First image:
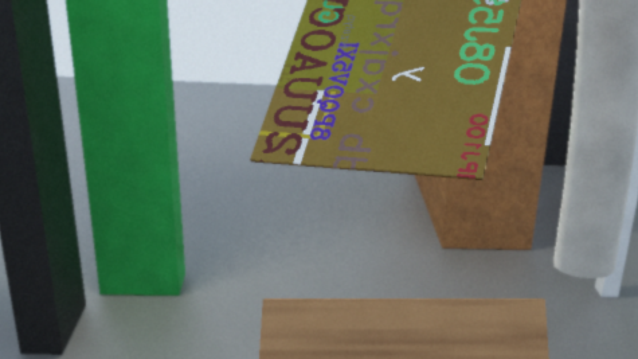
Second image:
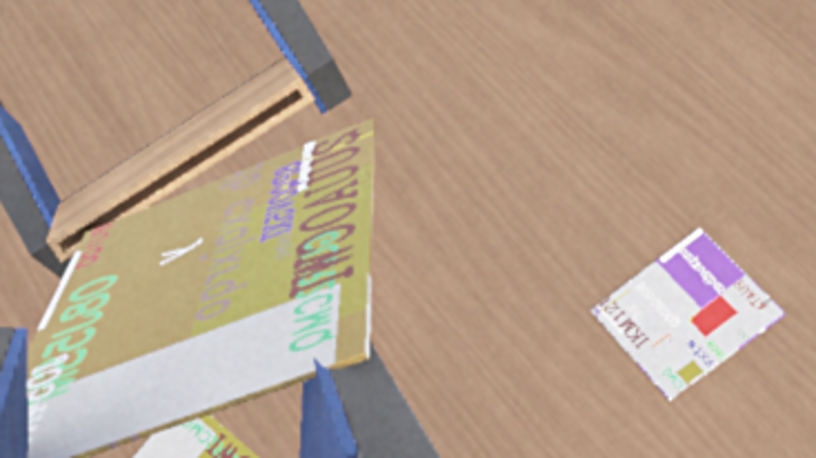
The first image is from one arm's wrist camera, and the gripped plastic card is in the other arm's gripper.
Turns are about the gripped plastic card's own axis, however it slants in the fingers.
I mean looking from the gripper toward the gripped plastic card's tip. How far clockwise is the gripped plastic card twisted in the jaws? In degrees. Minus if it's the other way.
-26
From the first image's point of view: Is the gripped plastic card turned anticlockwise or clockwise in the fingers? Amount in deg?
26° clockwise
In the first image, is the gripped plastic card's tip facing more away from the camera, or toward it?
toward
